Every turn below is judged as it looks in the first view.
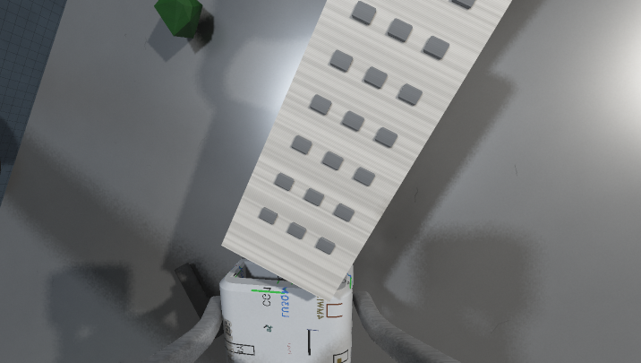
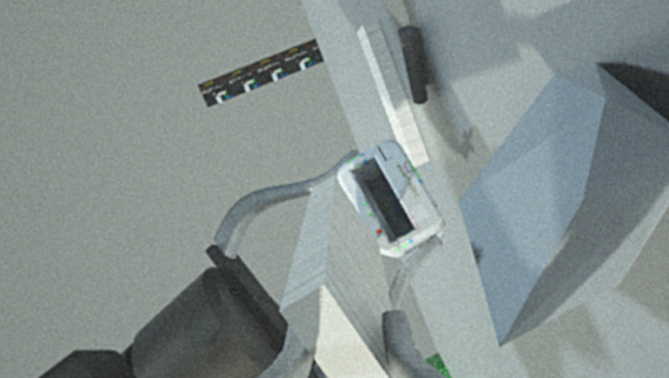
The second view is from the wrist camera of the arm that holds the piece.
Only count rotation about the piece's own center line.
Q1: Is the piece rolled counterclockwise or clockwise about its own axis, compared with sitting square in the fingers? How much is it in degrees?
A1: counterclockwise, 31.3°
